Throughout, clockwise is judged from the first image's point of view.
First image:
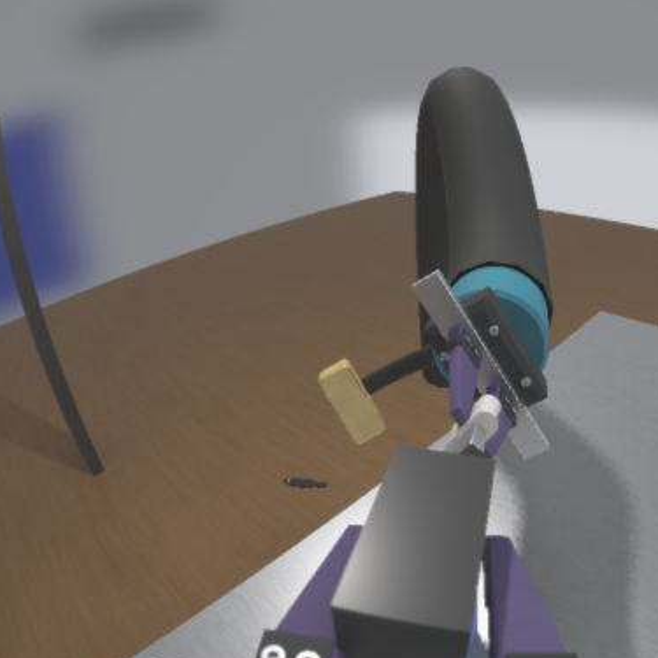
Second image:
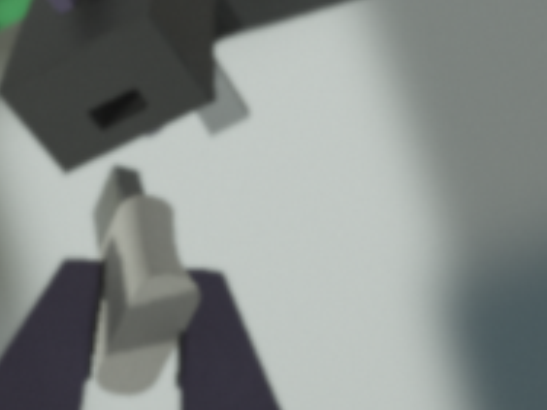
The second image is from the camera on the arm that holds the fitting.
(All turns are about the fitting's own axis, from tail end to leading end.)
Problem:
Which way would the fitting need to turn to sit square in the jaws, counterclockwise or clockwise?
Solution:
Clockwise
